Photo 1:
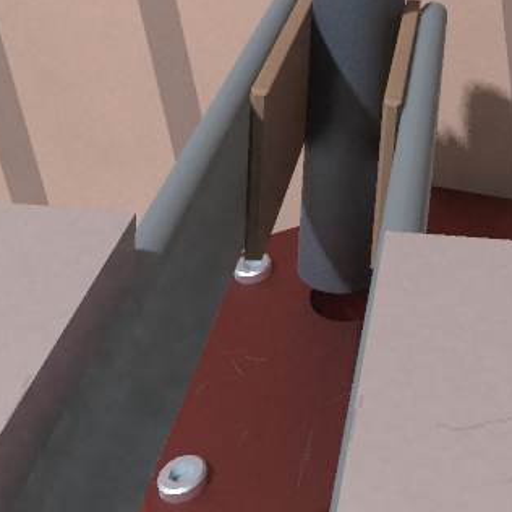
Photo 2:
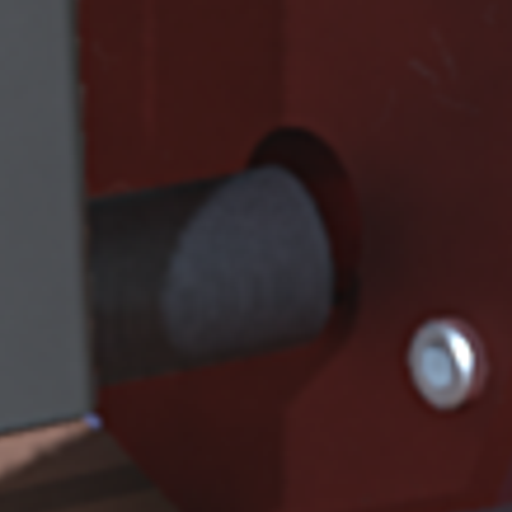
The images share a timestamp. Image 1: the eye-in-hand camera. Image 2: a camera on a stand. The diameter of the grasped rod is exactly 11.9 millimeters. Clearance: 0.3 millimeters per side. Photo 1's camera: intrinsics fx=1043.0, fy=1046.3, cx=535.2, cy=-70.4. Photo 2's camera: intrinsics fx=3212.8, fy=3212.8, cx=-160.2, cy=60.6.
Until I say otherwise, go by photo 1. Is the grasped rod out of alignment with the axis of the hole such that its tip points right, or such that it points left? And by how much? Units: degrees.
10° left
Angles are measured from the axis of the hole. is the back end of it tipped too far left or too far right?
right
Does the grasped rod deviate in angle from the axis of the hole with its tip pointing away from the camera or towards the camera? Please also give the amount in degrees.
2° towards
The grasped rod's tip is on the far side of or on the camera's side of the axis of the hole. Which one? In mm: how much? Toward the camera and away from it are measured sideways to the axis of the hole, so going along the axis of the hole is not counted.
2 mm to the far side
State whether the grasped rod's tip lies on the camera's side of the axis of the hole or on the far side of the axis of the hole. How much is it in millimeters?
2 mm to the far side
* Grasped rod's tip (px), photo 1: x=340, y=271
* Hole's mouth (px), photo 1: x=355, y=290
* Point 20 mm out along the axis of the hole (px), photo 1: x=338, y=166
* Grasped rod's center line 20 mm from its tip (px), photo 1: x=349, y=142
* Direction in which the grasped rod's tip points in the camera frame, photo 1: [-0.11, 0.96, 0.26]
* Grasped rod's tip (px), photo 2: x=292, y=255
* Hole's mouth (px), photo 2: x=299, y=220
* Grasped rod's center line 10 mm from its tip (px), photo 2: x=155, y=281
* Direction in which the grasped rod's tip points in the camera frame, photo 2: [0.92, -0.14, 0.35]
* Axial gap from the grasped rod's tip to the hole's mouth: 2 mm
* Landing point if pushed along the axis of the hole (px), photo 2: x=318, y=251
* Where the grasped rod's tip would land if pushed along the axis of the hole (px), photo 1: x=342, y=284
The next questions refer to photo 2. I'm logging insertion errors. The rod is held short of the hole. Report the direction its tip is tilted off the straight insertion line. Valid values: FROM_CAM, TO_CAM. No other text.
TO_CAM
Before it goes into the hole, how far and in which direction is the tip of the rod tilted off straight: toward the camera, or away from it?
10° toward the camera
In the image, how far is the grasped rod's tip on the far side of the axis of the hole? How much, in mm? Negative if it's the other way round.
-1
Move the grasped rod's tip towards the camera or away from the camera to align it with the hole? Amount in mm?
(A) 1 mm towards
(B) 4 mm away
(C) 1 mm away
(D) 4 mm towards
C
